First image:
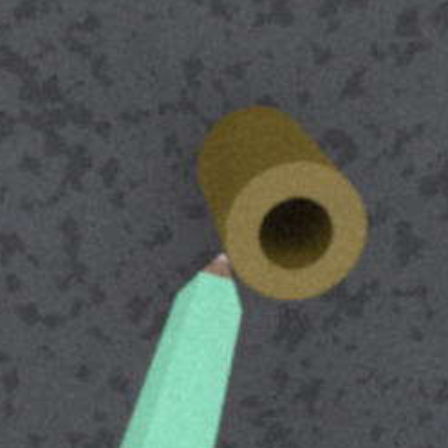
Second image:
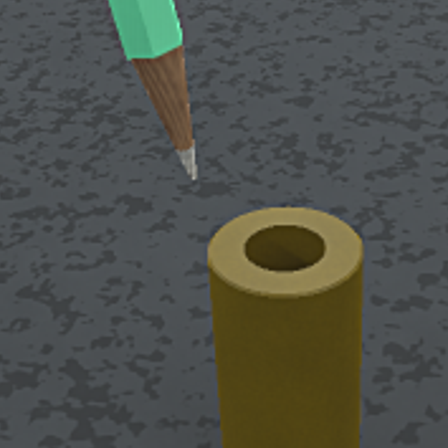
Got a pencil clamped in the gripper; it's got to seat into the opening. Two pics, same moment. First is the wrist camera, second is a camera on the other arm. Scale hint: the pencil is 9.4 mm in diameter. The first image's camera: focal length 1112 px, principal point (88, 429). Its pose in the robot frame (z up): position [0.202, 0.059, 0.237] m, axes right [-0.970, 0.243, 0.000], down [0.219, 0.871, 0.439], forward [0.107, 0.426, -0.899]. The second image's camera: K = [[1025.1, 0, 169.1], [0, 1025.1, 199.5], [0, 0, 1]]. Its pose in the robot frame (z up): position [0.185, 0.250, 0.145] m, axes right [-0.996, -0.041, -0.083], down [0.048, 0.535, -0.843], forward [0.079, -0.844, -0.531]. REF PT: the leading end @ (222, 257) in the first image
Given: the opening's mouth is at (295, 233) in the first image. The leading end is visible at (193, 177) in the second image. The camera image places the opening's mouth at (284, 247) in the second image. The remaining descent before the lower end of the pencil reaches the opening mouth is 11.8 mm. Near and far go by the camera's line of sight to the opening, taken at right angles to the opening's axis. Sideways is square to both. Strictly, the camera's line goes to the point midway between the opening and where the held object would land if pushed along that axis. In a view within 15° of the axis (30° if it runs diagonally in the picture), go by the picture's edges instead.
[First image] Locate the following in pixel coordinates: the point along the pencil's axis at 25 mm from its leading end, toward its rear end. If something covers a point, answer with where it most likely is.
(207, 309)

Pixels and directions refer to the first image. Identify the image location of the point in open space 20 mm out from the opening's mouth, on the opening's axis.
(317, 270)

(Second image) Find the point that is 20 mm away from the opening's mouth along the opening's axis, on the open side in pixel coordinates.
(281, 135)

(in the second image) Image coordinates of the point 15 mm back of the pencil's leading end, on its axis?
(167, 90)

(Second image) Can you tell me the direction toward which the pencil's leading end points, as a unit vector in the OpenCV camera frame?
[0.26, 0.84, 0.47]

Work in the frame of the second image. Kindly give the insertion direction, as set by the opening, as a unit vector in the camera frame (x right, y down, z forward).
[0.08, 0.84, 0.53]

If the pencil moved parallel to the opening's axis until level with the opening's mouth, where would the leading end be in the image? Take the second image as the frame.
(198, 240)

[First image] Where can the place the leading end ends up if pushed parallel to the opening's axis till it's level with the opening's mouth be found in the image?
(215, 236)

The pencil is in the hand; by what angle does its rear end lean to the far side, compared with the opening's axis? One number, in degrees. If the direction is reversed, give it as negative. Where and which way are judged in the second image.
3

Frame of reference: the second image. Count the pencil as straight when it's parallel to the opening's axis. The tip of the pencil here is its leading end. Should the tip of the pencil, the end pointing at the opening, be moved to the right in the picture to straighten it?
No

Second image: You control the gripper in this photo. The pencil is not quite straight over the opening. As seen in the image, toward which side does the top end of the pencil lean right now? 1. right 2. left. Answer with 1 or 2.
2

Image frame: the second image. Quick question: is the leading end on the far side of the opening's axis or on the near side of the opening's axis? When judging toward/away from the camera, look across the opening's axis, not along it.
Far side

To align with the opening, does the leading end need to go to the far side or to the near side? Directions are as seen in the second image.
Near side

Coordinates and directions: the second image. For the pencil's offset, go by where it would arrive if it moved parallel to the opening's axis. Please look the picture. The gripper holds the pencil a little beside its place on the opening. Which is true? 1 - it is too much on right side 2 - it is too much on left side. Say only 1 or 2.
2

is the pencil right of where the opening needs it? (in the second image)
no
